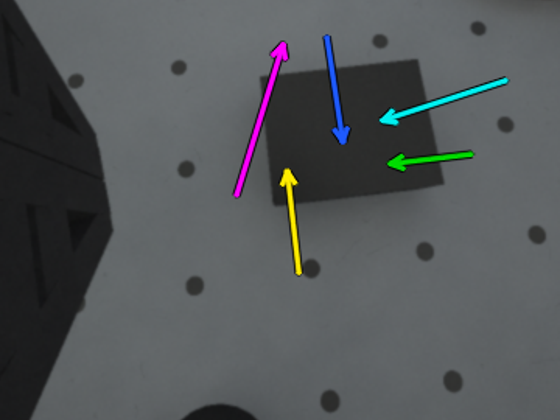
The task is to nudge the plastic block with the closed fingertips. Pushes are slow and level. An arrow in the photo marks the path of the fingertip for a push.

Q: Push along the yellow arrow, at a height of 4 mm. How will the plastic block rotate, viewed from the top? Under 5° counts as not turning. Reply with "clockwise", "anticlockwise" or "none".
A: clockwise
